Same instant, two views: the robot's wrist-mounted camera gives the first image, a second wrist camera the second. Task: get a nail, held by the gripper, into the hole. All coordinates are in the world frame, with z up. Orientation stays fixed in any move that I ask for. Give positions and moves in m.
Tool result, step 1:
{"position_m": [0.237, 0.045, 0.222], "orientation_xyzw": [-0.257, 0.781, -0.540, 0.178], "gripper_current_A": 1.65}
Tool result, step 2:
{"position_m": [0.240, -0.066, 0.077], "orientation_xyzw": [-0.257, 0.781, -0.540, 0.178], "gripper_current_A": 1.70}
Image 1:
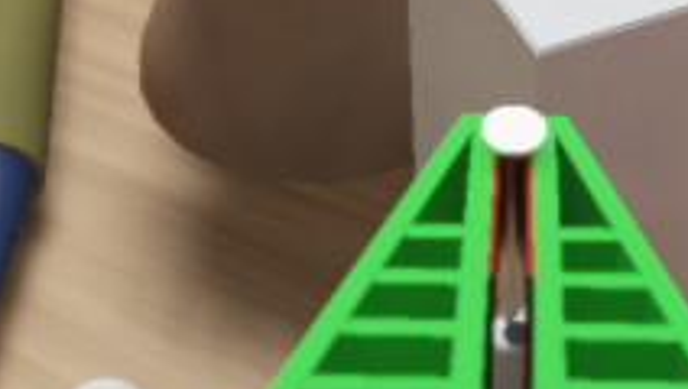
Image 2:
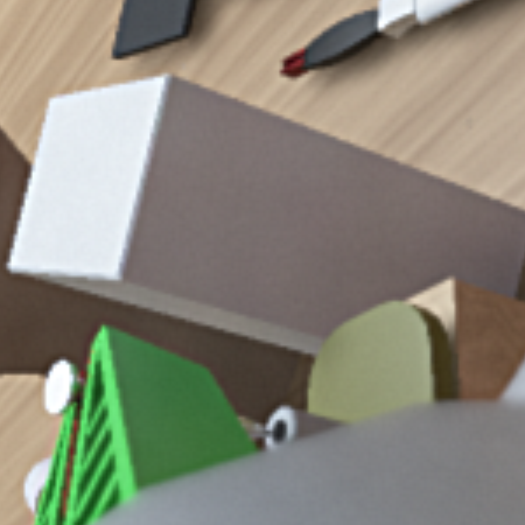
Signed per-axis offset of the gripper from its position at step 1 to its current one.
[0.003, -0.111, -0.145]
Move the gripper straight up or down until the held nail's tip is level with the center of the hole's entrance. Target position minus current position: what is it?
[0.000, 0.000, 0.000]
